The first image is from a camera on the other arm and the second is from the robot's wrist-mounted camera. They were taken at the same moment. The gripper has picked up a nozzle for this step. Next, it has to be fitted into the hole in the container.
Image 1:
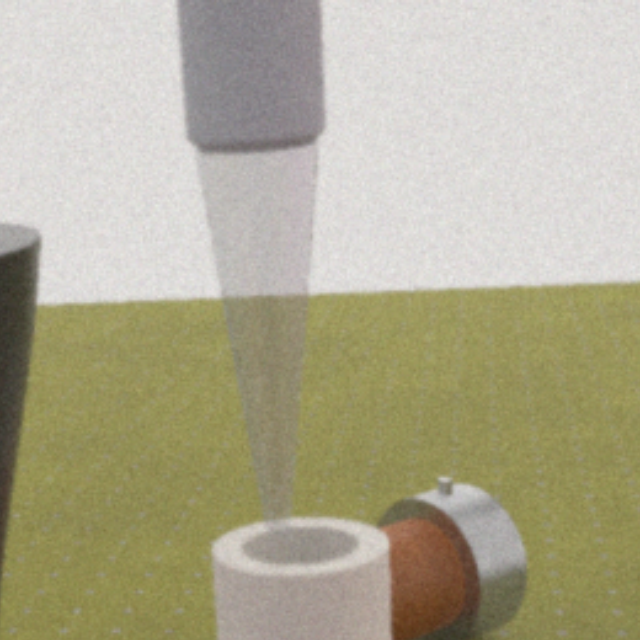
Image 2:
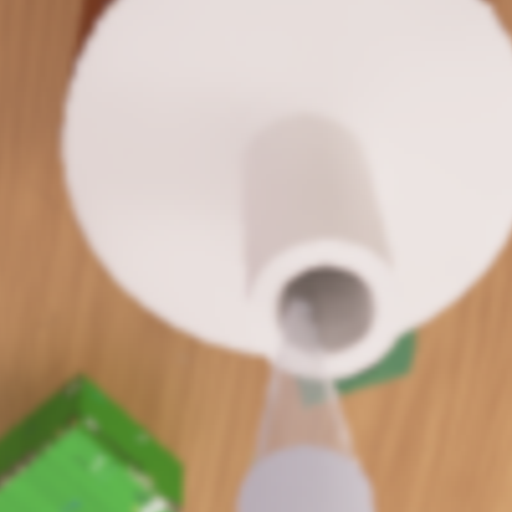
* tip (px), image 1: [278, 531]
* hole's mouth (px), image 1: [300, 544]
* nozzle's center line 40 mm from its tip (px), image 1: [253, 86]
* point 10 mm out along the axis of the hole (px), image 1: [295, 445]
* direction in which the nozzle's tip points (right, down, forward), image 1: [0.08, 0.91, 0.40]
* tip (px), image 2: [297, 307]
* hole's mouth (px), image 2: [325, 311]
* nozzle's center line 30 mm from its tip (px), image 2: [304, 463]
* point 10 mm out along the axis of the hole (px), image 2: [332, 357]
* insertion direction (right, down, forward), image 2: [0.11, -0.55, 0.83]
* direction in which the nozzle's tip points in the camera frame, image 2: [0.15, -0.54, 0.83]
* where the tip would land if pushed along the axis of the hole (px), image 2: [296, 296]
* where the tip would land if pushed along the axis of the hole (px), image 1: [279, 556]

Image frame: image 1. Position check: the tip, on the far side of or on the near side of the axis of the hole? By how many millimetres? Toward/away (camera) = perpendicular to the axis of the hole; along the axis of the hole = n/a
near side, 3.2 mm

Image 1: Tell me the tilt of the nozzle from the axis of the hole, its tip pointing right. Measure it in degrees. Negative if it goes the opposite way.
0

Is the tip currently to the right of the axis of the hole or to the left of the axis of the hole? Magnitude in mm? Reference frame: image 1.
left, 2.1 mm

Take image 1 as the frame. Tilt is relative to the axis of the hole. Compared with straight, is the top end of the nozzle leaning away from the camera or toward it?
Toward

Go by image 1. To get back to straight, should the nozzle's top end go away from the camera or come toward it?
Away
